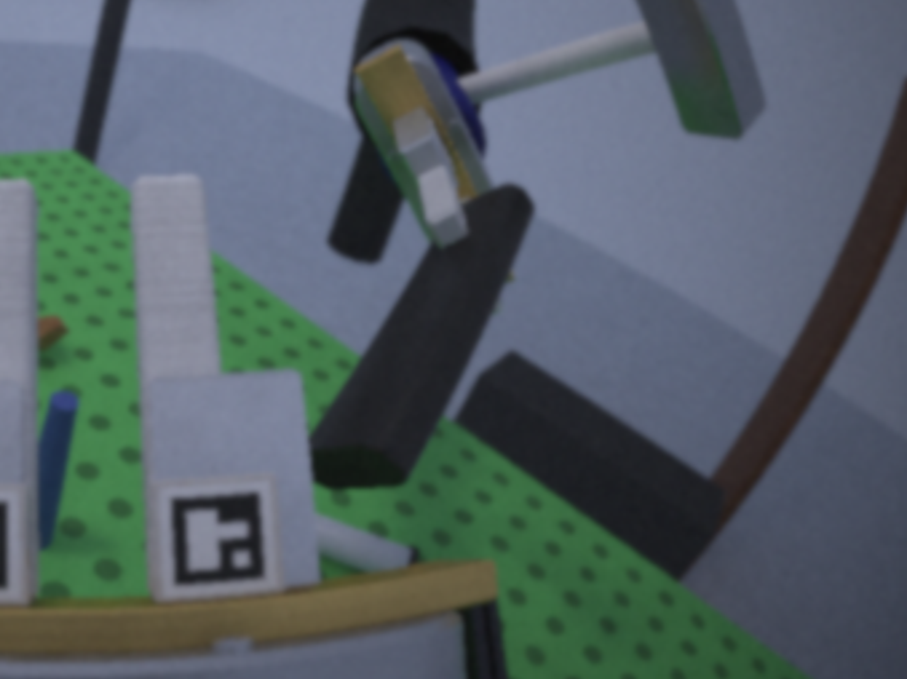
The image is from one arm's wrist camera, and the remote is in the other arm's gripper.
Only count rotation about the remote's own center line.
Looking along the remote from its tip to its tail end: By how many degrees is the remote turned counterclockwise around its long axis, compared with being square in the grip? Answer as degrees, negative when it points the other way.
13
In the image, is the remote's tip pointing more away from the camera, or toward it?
Toward
